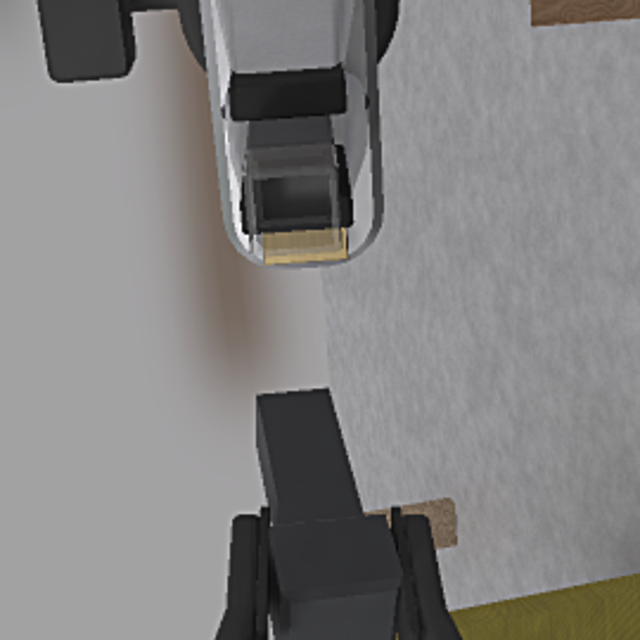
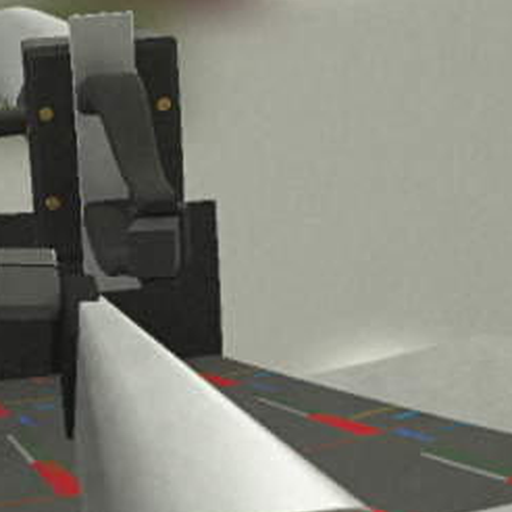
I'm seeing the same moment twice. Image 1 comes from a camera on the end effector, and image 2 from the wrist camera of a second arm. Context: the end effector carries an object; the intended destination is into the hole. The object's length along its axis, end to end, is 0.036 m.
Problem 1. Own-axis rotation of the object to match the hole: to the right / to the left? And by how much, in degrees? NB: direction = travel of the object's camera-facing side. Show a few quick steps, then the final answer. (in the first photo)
Across its leading end, its midline runs from (256, 421) to (327, 414)
Matched to the hole, that would run from (256, 423) to (327, 412)
So it's rolled about 4° to the right
Answer: Left, 4°
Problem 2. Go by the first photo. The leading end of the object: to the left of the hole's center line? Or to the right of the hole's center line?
Left
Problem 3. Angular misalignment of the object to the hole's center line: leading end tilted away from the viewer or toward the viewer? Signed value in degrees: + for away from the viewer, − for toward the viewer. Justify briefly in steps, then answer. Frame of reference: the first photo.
If it were straight, the object would be seen about 32° from end-on
It's seen about 45° from end-on
Its tail end leans 45 - 32 = 13° away from the viewer, so its leading end points toward the viewer
Answer: -13
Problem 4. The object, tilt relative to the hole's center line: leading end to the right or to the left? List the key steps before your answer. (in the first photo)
Leading end at (292, 417)
30 mm back along its center line: (332, 591)
If it were straight, that would be at (293, 553)
The difference has a component of 38.5 px to the right
At about 8.42 px/mm, that's 38.5 / 8.42 = 4.6 mm
Its tail end leans asin(4.6 / 30) = 9° that way, so its leading end points to the left
Answer: Left
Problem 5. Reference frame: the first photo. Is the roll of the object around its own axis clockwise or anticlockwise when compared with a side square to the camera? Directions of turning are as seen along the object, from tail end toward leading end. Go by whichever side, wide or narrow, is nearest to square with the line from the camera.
Clockwise
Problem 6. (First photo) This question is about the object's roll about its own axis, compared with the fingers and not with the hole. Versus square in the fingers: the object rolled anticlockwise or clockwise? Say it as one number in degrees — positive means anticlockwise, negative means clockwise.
-1
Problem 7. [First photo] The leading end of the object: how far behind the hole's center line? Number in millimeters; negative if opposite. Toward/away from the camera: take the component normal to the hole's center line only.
27.7
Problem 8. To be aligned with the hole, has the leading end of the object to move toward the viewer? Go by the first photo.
Yes
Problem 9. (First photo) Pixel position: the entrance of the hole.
(293, 212)
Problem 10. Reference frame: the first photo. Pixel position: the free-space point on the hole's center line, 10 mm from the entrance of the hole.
(294, 240)
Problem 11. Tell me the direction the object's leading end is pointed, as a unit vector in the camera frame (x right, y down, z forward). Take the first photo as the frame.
[-0.16, -0.59, 0.80]
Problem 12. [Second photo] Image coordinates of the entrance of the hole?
(22, 278)
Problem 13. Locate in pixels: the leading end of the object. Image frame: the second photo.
(151, 254)
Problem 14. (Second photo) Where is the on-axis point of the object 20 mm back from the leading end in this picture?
(157, 240)
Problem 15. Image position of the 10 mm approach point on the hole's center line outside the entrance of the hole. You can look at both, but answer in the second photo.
(22, 263)
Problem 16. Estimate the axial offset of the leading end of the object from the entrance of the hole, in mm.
8.8 mm
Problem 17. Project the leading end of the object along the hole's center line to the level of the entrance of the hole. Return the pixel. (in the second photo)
(157, 266)
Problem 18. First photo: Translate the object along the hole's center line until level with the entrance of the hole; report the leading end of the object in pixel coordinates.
(291, 386)
